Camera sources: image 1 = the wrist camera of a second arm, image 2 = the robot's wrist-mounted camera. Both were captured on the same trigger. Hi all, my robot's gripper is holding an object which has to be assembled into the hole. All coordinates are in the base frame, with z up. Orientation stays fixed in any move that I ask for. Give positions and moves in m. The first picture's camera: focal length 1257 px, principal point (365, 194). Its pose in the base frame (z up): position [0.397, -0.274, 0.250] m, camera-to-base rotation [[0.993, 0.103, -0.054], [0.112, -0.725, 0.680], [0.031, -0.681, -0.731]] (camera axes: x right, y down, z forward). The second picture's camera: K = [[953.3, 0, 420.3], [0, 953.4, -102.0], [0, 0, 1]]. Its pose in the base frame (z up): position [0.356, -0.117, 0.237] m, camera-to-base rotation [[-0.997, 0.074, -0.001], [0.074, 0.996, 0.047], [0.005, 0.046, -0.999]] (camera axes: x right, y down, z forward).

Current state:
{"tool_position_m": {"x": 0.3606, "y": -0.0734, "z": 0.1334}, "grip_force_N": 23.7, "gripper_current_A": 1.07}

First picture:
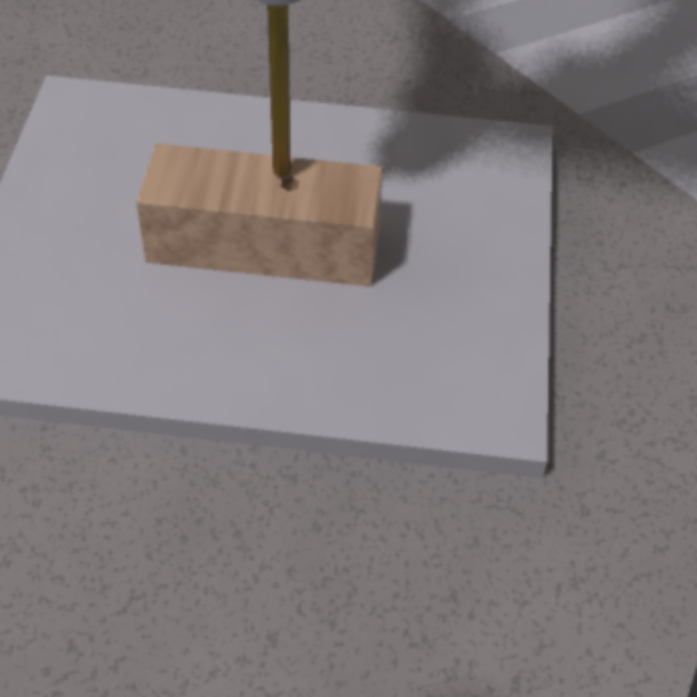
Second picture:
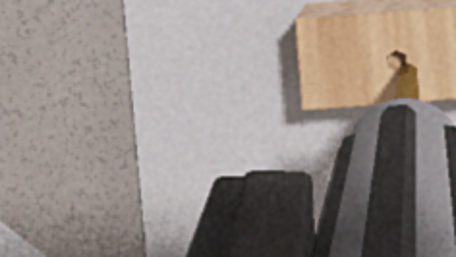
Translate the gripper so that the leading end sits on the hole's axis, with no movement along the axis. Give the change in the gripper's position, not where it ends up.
{"x": 0.0023, "y": -0.0024, "z": 0.0000}
